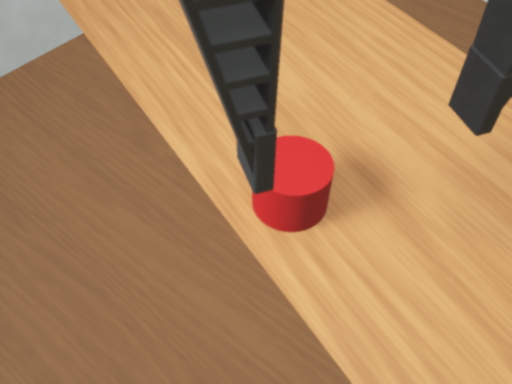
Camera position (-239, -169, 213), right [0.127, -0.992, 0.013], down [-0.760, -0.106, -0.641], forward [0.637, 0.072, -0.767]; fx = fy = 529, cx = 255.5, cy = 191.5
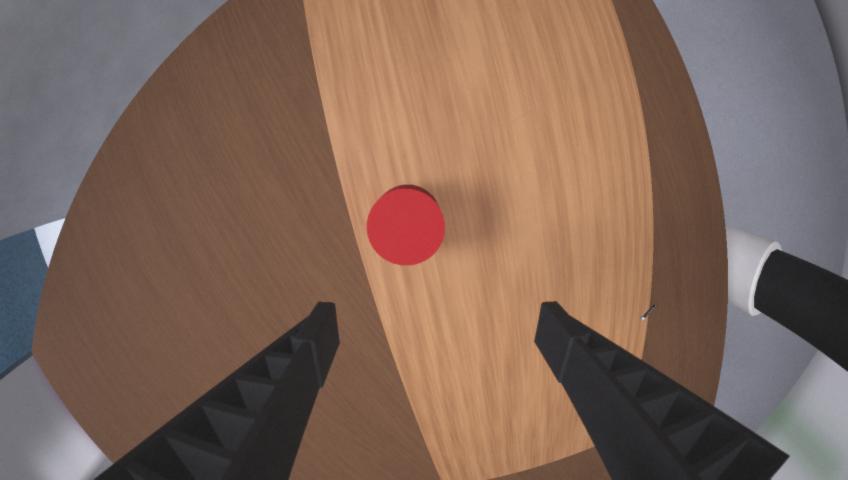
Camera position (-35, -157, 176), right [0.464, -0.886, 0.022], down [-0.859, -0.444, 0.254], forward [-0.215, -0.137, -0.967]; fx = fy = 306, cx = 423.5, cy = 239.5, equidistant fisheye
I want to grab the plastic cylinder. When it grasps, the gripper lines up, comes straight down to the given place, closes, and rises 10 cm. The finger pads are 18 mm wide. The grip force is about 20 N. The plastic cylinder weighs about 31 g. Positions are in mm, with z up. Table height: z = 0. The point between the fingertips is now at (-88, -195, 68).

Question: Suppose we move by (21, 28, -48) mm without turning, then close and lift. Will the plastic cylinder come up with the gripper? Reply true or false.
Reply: true

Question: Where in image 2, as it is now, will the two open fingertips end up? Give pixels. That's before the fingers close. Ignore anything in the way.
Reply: (327, 225) and (485, 226)
